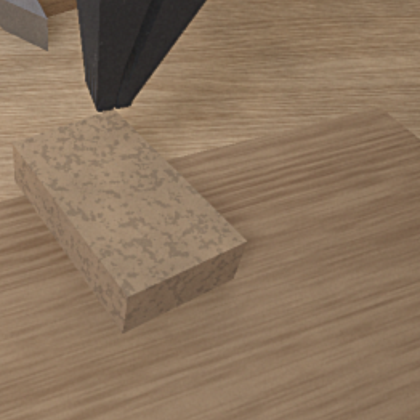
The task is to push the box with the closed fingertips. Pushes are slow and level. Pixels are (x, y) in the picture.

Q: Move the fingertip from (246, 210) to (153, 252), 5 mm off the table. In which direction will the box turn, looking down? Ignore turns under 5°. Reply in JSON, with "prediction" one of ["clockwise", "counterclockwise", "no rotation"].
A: {"prediction": "clockwise"}
